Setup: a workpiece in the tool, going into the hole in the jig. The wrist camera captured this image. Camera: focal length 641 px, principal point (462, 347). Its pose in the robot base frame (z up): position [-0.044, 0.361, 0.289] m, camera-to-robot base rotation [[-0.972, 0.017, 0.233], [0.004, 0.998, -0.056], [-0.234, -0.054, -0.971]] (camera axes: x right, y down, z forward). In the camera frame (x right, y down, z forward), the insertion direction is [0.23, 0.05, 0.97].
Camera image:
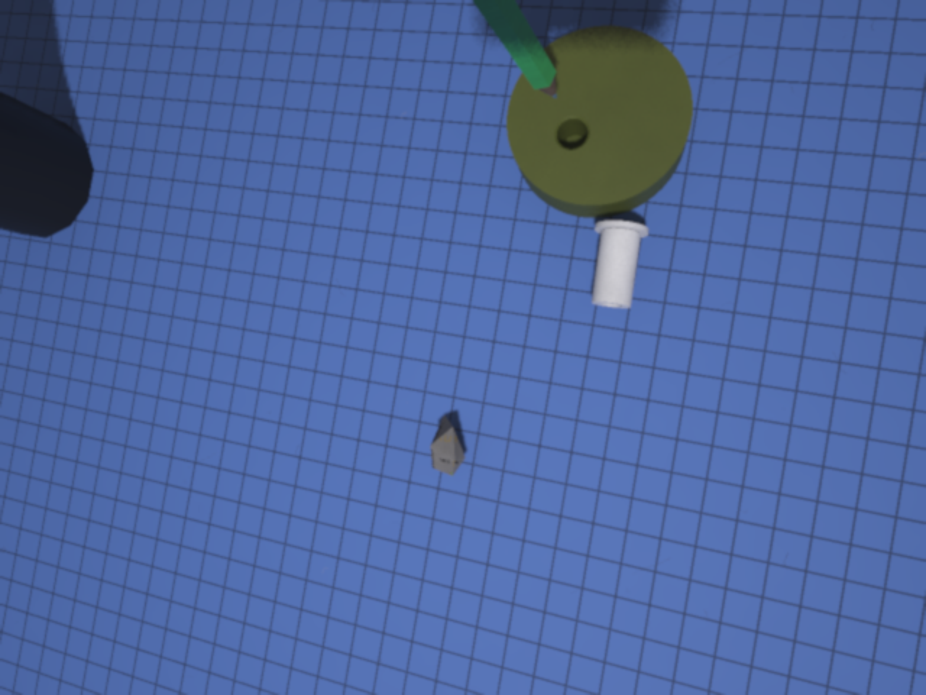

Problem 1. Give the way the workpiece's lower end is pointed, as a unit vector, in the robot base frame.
[-0.15, -0.03, -0.99]
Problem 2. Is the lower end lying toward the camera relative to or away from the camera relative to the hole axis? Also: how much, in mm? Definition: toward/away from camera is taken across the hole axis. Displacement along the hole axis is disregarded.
Away, 4.1 mm
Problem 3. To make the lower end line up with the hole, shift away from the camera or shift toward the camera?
Toward
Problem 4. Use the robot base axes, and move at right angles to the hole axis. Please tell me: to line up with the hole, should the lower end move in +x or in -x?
-x
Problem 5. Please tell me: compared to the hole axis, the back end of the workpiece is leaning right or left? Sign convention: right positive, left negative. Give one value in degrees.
-9.0
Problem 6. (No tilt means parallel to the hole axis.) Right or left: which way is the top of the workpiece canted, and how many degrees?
Left, 9.0 degrees
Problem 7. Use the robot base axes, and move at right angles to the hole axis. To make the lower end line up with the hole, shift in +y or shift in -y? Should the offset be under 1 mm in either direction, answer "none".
+y
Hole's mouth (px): (572, 132)
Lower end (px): (555, 96)
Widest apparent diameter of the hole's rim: 32 px
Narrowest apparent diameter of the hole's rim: 29 px
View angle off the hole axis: 21.7°
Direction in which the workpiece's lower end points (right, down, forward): [0.38, 0.03, 0.92]
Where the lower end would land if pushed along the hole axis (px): (561, 125)
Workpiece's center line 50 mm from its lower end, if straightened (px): (539, 25)
